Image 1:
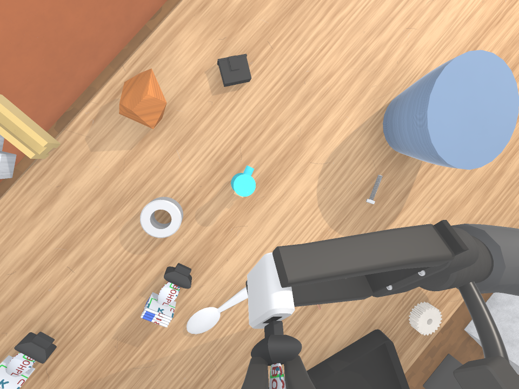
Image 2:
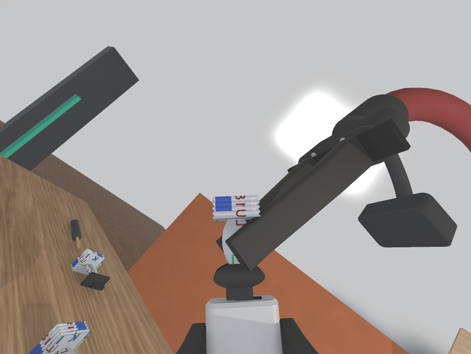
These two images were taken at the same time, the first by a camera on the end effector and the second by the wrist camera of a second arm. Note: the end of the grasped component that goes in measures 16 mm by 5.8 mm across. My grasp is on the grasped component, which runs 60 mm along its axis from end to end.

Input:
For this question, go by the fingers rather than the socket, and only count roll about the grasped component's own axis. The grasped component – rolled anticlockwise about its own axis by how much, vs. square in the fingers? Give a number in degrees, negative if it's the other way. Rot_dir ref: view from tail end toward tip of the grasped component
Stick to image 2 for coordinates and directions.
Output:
-21.6
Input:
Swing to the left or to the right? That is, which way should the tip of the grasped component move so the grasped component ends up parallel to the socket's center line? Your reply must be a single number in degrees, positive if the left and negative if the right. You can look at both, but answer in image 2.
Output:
-0.4
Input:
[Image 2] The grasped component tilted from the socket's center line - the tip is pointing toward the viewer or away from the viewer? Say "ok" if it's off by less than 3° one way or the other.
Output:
ok
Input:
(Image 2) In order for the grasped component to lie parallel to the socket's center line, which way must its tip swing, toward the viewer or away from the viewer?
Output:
away
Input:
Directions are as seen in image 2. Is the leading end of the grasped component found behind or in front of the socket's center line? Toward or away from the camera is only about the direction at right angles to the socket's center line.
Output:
in front
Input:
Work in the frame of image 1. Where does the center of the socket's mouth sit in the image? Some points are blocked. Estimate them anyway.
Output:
(272, 320)
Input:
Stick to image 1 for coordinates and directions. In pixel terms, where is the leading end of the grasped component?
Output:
(273, 323)
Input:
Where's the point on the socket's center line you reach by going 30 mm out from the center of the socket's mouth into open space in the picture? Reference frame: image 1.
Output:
(278, 387)
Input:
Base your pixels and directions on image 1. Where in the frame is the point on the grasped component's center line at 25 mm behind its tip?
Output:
(276, 377)
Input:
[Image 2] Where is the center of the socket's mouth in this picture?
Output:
(248, 298)
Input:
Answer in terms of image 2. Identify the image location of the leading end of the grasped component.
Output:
(239, 298)
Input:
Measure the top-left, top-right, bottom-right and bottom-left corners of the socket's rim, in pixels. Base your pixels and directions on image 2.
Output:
(234, 297), (261, 296), (262, 299), (234, 300)
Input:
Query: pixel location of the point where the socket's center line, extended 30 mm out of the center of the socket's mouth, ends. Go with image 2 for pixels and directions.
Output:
(245, 246)
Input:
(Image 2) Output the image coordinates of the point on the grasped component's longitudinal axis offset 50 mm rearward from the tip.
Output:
(235, 214)
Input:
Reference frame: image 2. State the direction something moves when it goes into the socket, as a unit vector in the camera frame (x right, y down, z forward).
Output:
[0.05, 0.97, -0.22]
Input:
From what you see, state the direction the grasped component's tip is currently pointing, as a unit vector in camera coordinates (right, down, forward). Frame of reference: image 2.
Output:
[0.05, 0.96, -0.26]
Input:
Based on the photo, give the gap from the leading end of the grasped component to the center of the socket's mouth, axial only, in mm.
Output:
0.9 mm
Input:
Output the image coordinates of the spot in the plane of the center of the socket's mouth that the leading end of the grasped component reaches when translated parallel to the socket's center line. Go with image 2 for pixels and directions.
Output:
(239, 300)
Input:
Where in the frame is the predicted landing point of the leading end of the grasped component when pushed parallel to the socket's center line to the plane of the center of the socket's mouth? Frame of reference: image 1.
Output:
(272, 322)
